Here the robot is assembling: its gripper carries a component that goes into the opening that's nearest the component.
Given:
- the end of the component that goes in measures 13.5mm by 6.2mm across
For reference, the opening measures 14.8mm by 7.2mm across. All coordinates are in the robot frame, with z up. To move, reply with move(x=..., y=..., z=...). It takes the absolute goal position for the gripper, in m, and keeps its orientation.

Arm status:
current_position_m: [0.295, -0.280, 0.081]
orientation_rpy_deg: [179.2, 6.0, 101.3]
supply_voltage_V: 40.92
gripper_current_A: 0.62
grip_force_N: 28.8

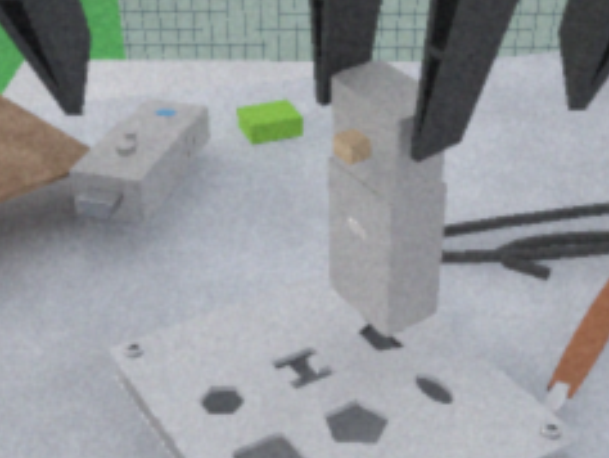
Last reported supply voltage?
40.92 V
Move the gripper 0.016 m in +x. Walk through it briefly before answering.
Now at [0.295, -0.280, 0.081]
Move by [0.016, 0.000, 0.000]
x: 0.295 + 0.016 = 0.311
y: -0.280 + 0.000 = -0.280
z: 0.081 + 0.000 = 0.081
Answer: move(x=0.311, y=-0.280, z=0.081)
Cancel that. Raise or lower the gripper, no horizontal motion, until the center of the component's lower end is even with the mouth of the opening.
move(x=0.295, y=-0.280, z=0.074)
